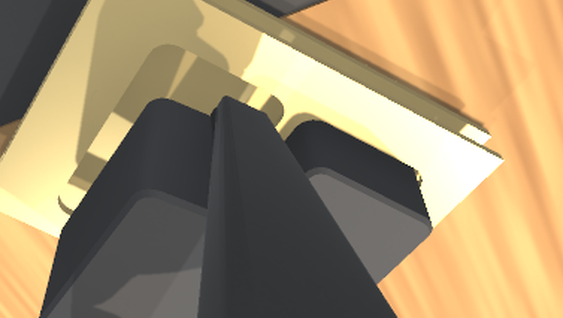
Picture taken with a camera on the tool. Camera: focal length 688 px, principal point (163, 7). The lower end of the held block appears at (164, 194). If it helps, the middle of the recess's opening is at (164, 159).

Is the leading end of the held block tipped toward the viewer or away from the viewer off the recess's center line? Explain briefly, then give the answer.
Leading end at (164, 194)
20 mm back along its center line: (154, 281)
If it were straight, that would be at (154, 270)
The difference has a component of 11.8 px away from the viewer
At about 3.79 px/mm, that's 11.8 / 3.79 = 3.1 mm
Its tail end leans asin(3.1 / 20) = 9° that way, so its leading end points toward the viewer
=> Toward
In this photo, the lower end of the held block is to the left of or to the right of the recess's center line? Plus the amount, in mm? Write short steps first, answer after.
Leading end at (164, 194), recess at (164, 159)
Gap along the axis ≈ 9.8 mm
Pushed straight in, it lands at (169, 162)
Its miss has a component of 5.1 px to the right
Scale that way ≈ 4.53 px/mm
Offset = 5.1 / 4.53 = 1.1 mm
=> Right, 1.1 mm
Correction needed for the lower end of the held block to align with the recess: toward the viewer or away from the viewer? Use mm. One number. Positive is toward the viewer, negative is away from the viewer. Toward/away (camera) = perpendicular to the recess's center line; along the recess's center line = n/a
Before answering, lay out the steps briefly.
Leading end at (164, 194), recess at (164, 159)
Gap along the axis ≈ 9.8 mm
Pushed straight in, it lands at (169, 162)
Its miss has a component of 2.4 px away from the viewer
Scale that way ≈ 3.52 px/mm
Offset = 2.4 / 3.52 = 0.7 mm
=> 0.7
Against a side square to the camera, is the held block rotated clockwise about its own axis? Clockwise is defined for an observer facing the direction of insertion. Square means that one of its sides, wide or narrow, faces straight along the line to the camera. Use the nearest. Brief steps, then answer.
Across its leading end, its midline runs from (104, 170) to (222, 216)
Square to the camera, that would run from (99, 185) to (230, 202)
So it's rolled about 22° clockwise
=> Yes
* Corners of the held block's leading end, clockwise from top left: (157, 94), (286, 147), (170, 272), (61, 233)
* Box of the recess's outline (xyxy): [51, 36, 293, 261]
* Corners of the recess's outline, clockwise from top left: (159, 36), (293, 105), (168, 261), (51, 207)
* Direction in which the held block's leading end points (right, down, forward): [0.10, -0.60, 0.80]
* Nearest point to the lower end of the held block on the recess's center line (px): (159, 190)
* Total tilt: 9°
